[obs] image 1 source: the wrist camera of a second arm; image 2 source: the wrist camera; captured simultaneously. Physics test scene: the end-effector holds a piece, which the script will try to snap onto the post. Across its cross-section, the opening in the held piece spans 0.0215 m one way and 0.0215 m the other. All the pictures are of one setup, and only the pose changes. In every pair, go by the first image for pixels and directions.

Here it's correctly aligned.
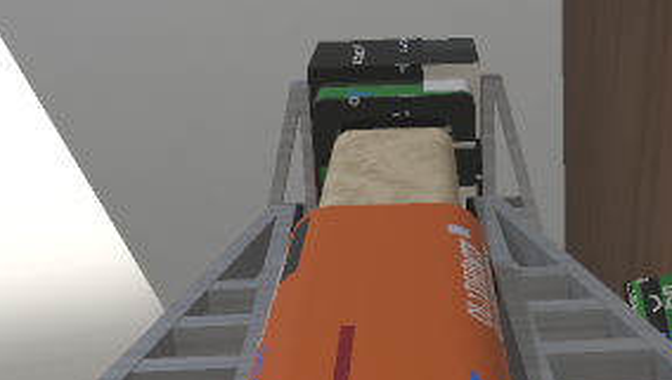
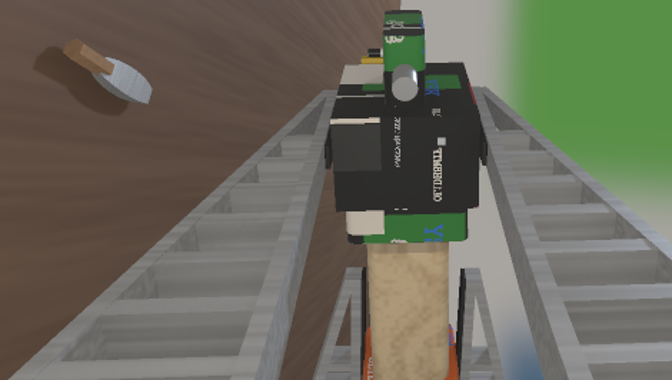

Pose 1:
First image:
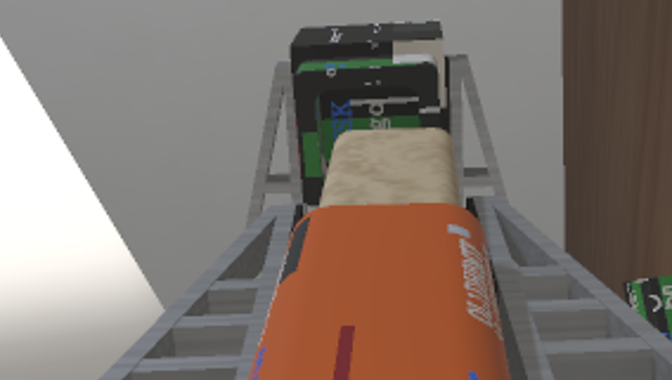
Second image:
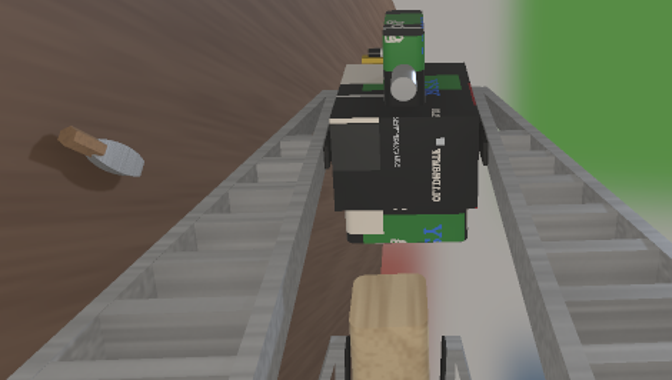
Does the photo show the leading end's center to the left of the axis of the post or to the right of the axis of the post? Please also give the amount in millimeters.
Left, 5.8 mm
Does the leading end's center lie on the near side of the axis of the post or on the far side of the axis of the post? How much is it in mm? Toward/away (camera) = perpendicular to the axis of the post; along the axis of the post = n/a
Far side, 0.8 mm
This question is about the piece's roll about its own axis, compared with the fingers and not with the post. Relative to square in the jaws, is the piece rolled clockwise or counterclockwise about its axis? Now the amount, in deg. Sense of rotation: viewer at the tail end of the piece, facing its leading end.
Clockwise, 1°
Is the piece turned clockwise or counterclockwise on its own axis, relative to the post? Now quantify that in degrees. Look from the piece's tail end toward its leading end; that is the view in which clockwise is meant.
Clockwise, 1°
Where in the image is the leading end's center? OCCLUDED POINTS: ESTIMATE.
[369, 137]
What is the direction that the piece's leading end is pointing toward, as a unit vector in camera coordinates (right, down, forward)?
[-0.03, 0.29, -0.96]

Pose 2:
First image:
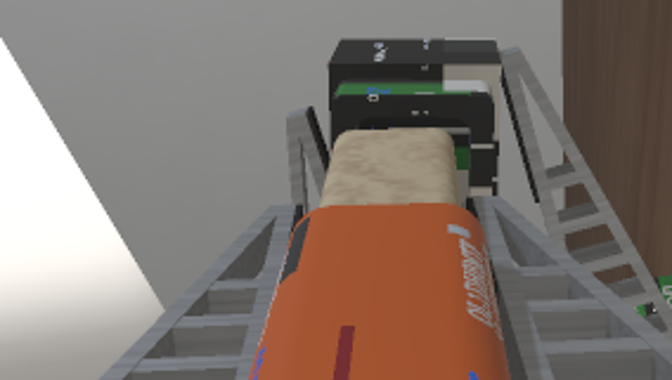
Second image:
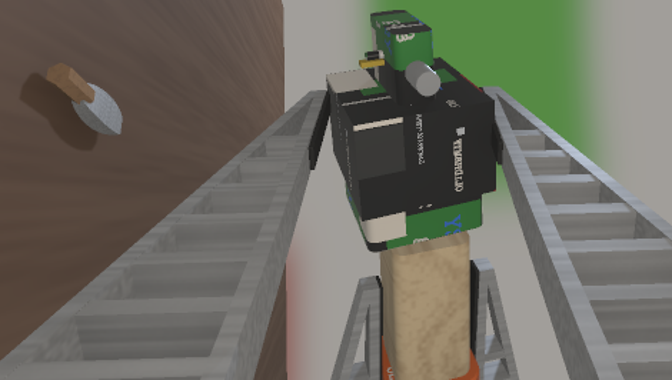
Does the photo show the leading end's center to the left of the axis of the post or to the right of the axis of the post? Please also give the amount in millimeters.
Right, 3.1 mm
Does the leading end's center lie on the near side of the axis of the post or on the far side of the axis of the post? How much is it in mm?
Near side, 0.3 mm
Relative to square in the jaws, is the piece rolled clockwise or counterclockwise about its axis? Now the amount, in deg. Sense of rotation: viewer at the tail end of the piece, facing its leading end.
Counterclockwise, 17°
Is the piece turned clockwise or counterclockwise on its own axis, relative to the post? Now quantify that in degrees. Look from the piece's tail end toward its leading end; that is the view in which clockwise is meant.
Counterclockwise, 2°
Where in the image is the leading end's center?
[412, 172]
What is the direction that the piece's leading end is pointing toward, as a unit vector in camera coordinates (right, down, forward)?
[-0.07, 0.31, -0.95]

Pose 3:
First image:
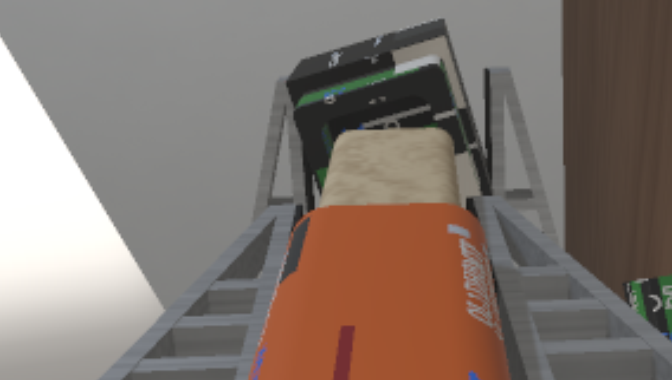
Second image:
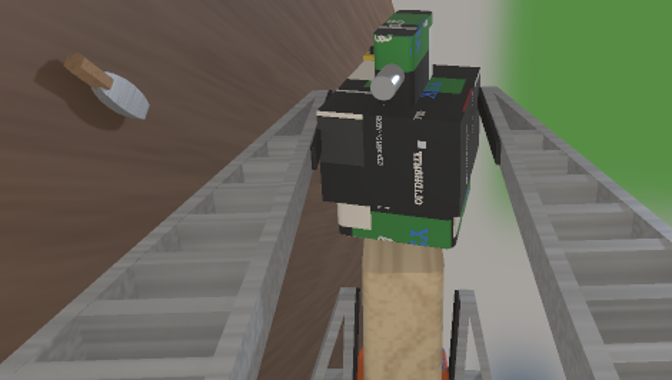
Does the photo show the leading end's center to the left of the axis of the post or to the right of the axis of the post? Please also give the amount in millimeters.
Left, 1.6 mm
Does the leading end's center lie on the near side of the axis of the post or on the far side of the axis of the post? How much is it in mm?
Near side, 1.0 mm
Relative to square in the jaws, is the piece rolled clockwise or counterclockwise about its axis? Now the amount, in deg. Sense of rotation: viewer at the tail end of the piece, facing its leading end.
Clockwise, 14°
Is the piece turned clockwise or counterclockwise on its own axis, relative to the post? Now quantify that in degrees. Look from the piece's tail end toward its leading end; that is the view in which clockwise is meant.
Clockwise, 15°
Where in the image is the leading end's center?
[388, 159]
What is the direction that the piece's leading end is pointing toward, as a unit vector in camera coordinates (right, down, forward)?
[-0.06, 0.28, -0.96]

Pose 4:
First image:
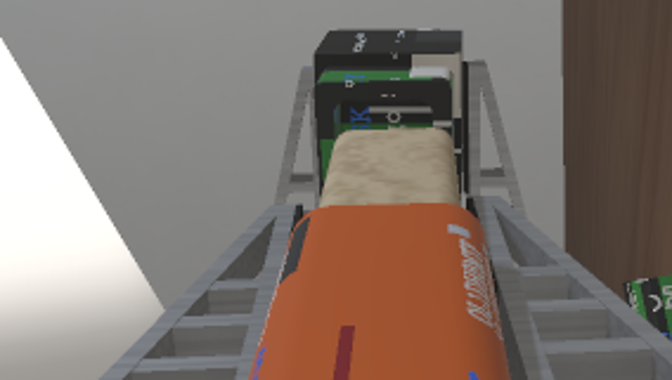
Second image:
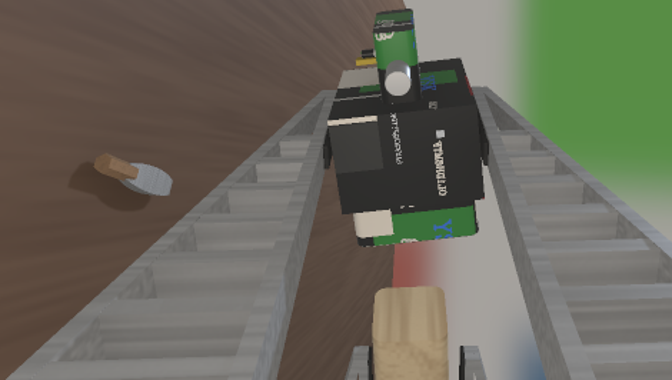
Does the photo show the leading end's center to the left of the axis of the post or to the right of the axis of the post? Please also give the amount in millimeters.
Left, 2.8 mm
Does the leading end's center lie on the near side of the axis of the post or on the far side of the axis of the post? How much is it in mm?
Far side, 5.5 mm
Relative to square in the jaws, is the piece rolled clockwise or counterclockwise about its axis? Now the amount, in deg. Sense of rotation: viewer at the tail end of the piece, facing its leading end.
0°
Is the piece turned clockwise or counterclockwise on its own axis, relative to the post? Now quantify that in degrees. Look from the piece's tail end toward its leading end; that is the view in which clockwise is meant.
Counterclockwise, 1°
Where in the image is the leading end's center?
[383, 146]
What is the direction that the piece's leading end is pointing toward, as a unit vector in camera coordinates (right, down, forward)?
[-0.11, 0.35, -0.93]
